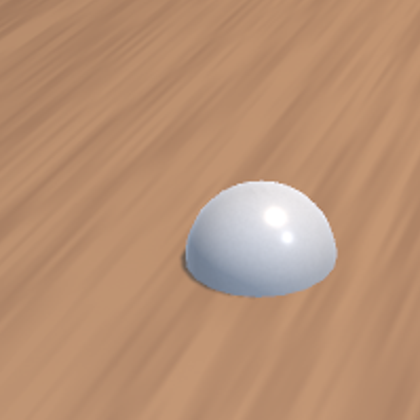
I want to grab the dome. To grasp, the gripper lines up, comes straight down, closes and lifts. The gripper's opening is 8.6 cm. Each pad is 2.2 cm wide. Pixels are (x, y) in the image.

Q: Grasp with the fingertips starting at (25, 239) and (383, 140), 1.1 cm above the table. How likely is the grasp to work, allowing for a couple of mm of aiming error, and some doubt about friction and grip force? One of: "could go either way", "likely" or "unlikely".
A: unlikely
